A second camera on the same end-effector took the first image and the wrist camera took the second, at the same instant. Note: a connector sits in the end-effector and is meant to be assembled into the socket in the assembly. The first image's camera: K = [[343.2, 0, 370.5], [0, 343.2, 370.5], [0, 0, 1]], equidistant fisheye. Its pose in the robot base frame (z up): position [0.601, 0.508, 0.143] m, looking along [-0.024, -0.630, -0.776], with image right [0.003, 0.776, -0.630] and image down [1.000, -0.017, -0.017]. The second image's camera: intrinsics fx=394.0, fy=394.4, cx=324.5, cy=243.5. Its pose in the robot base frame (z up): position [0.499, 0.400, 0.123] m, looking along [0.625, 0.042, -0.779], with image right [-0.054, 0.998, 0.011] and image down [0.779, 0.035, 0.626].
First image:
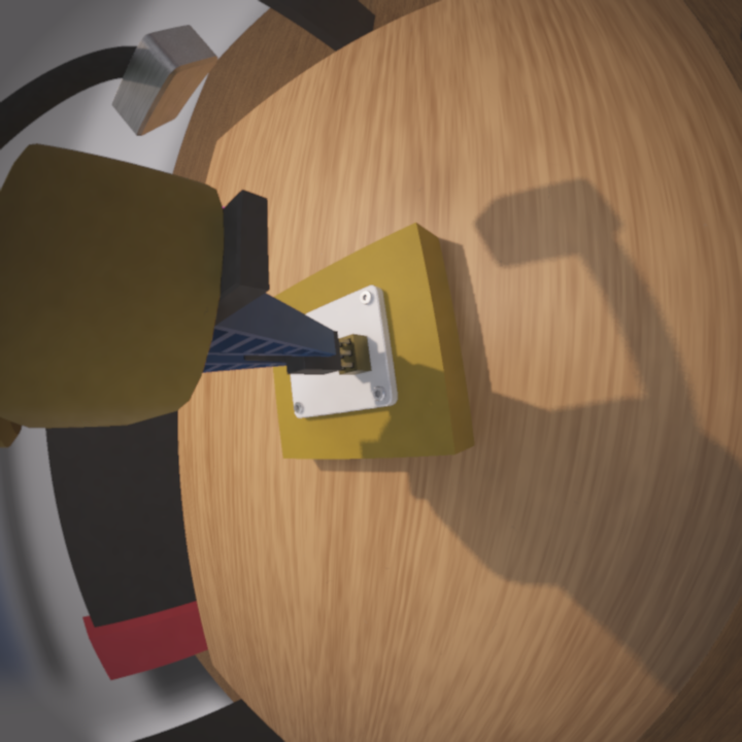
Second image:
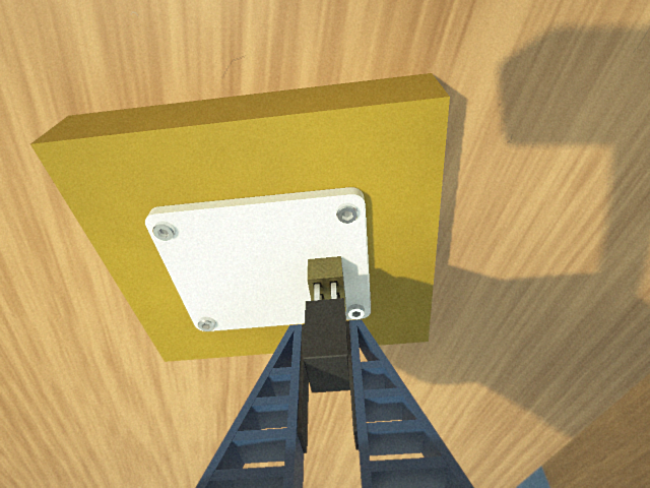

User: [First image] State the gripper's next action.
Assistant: It's lined up and straight, so guide it straight in.
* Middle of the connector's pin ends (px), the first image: (345, 354)
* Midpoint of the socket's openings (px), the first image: (345, 354)
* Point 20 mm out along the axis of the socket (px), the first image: (310, 351)
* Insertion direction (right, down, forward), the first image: [0.63, 0.02, 0.78]
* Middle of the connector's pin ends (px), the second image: (327, 296)
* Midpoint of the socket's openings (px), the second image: (327, 296)
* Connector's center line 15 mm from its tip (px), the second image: (327, 334)
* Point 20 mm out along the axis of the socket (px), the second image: (328, 348)
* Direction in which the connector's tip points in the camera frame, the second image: [-0.01, -0.62, 0.78]
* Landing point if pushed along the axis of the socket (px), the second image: (327, 296)
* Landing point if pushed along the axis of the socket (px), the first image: (345, 354)
